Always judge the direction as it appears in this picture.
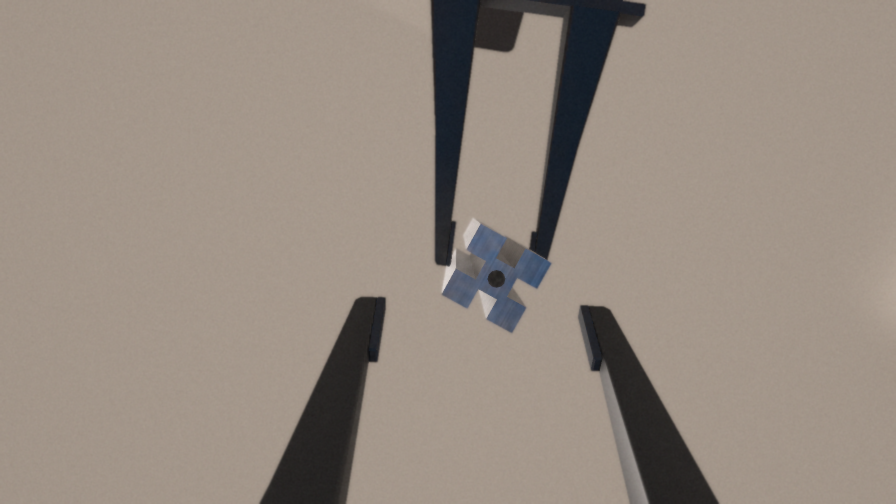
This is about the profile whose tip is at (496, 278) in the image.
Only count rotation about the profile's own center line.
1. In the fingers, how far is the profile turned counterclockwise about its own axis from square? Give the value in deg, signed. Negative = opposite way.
-21
